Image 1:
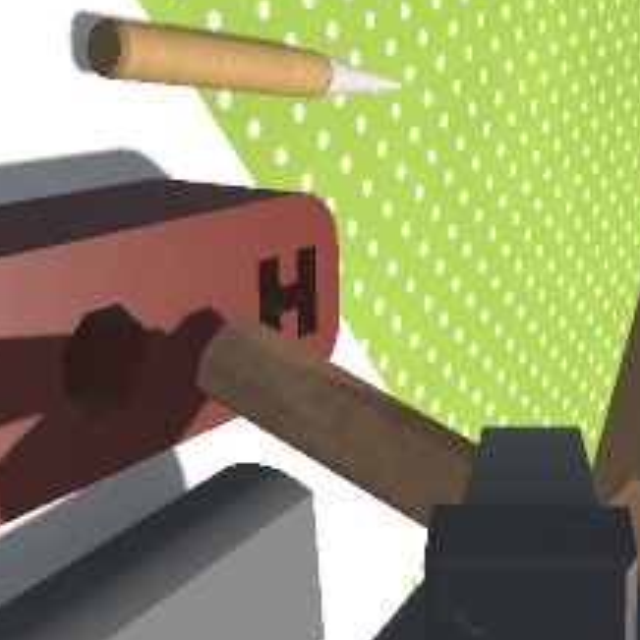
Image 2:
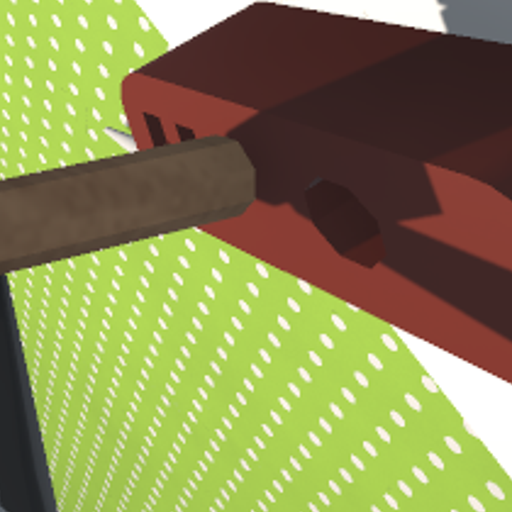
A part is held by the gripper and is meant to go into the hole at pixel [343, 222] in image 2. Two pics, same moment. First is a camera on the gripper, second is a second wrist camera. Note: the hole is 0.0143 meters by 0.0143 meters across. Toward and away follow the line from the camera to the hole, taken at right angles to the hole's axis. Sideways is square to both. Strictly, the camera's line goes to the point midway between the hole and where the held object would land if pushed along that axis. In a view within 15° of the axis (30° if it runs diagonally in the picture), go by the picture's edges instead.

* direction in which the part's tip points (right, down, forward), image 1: [-0.84, -0.42, 0.35]
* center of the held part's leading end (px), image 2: (228, 174)
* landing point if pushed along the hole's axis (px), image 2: (245, 164)
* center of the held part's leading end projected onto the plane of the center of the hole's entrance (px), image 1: (208, 352)
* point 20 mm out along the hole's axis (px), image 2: (243, 291)
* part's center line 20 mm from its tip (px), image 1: (335, 418)
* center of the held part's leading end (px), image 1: (227, 355)
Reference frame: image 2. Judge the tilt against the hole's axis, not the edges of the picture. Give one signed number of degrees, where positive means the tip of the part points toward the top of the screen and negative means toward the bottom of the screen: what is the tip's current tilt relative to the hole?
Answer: -14.6
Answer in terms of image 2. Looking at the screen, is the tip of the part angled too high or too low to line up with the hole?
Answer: Too low
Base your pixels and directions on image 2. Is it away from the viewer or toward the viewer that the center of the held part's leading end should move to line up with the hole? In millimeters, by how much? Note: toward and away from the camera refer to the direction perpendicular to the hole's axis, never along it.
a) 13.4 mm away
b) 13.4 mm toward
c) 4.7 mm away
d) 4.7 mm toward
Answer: b
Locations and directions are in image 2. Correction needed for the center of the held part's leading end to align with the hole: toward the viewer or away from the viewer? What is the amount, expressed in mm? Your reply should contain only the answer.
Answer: 13.4 mm toward
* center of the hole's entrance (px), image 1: (106, 360)
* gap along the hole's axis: 3.6 mm
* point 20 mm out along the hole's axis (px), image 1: (223, 383)
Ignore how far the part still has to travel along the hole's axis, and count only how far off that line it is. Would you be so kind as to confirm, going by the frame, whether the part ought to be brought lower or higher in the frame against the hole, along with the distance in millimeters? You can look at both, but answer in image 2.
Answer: Lower, 15.3 mm
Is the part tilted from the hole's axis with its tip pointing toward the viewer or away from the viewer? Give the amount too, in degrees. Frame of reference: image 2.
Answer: 11.3° away
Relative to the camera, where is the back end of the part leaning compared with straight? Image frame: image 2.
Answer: Toward the camera
